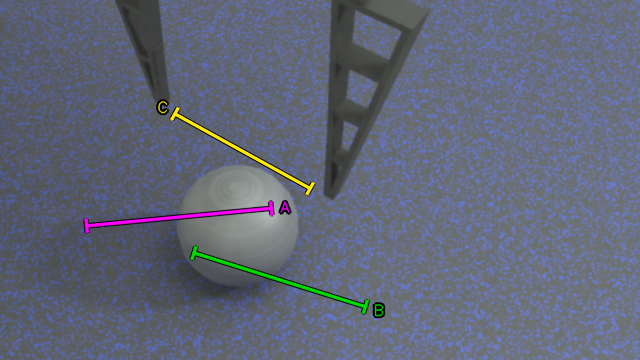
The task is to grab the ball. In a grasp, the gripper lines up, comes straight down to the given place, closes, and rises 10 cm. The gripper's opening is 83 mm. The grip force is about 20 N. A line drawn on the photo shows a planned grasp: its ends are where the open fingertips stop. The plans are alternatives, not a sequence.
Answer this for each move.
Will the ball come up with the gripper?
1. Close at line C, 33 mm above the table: No.
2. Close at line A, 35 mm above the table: No.
